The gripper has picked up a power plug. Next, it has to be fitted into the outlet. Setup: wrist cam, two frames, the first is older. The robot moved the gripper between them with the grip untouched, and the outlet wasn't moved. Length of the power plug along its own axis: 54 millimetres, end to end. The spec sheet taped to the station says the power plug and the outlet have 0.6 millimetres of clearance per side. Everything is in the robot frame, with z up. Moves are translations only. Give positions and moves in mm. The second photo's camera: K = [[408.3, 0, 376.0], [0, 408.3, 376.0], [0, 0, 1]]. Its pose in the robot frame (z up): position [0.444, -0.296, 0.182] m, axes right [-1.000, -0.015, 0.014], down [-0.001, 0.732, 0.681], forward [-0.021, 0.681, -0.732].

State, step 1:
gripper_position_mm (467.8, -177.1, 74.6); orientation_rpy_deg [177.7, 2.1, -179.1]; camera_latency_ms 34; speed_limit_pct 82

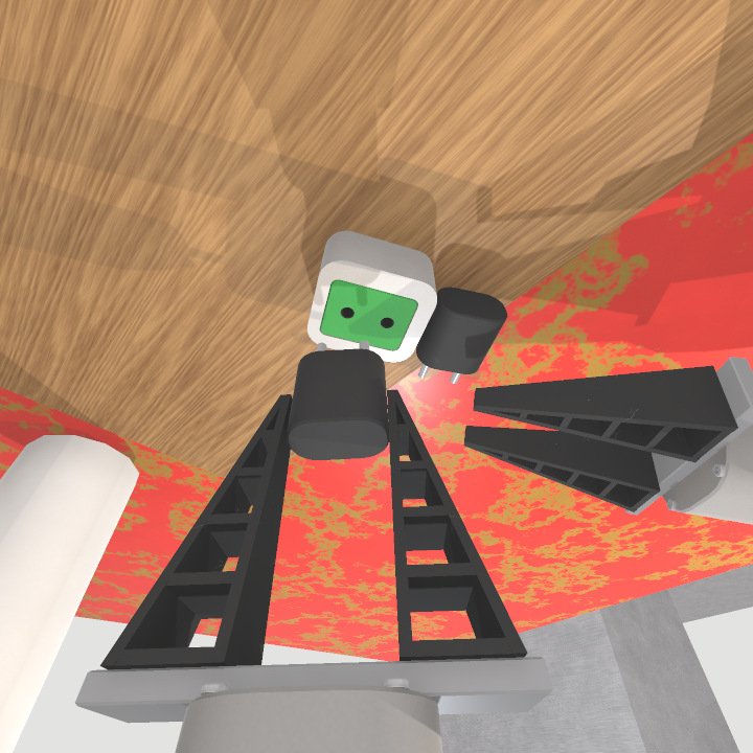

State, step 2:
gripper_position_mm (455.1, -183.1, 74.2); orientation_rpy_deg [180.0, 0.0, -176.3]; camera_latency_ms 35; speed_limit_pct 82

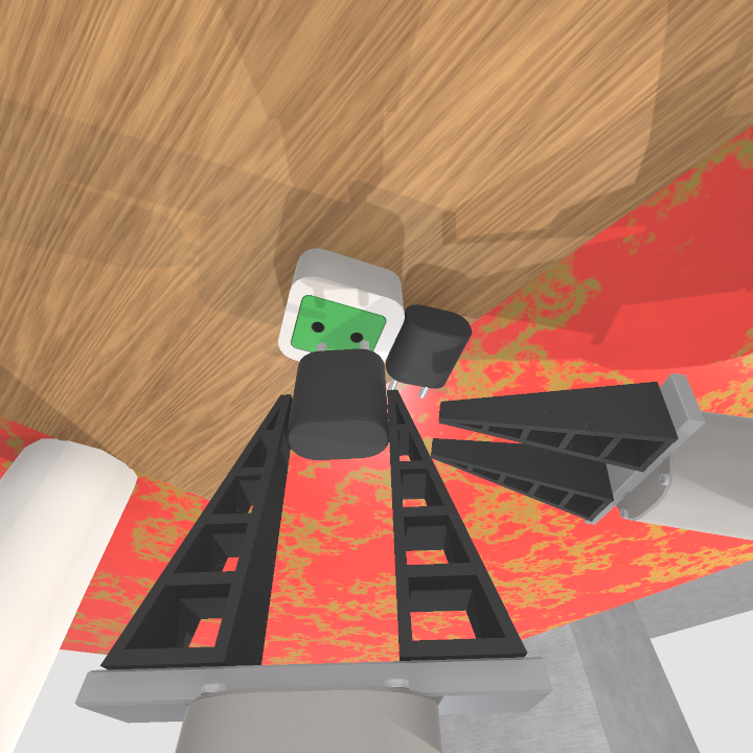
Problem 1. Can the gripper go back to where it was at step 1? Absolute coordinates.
(467.8, -177.1, 74.6)
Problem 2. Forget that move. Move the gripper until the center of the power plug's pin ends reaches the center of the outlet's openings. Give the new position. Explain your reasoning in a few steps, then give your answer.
Now at (455.1, -183.1, 74.2)
Move by (3.3, 2.5, -12.2)
x: 455.1 + 3.3 = 458.4
y: -183.1 + 2.5 = -180.6
z: 74.2 - 12.2 = 62.0
Final answer: (458.4, -180.6, 62.0)
